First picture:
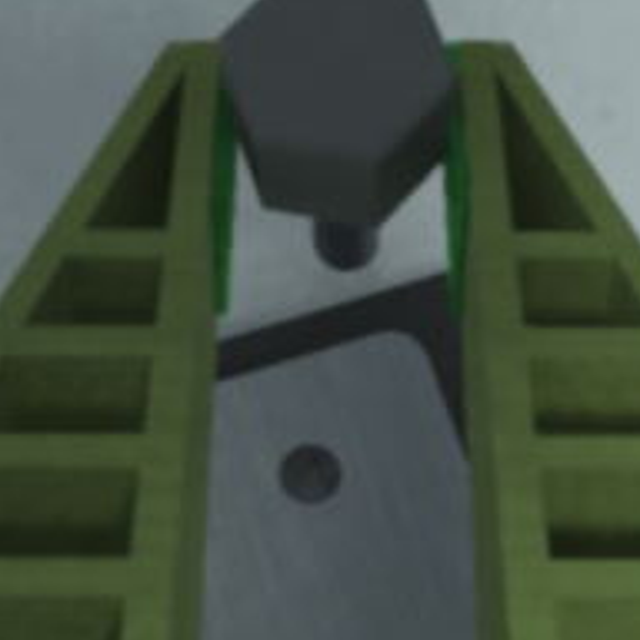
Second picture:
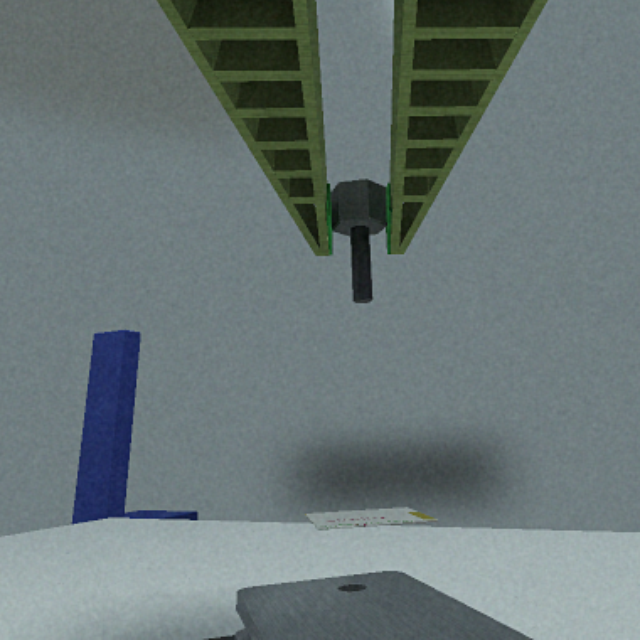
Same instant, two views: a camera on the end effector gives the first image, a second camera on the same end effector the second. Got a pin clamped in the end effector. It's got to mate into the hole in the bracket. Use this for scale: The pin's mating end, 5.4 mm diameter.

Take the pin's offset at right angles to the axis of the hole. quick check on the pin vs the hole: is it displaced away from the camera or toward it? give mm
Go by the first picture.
toward the camera, 1.2 mm

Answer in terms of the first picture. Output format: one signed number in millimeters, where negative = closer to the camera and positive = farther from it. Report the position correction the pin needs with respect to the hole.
1.2

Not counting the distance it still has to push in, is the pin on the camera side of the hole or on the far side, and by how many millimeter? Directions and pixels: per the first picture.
On the camera side, 1.2 mm.

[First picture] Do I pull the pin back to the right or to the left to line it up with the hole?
left

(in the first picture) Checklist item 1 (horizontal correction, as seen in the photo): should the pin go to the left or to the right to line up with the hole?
Left

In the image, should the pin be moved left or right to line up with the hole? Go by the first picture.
Left
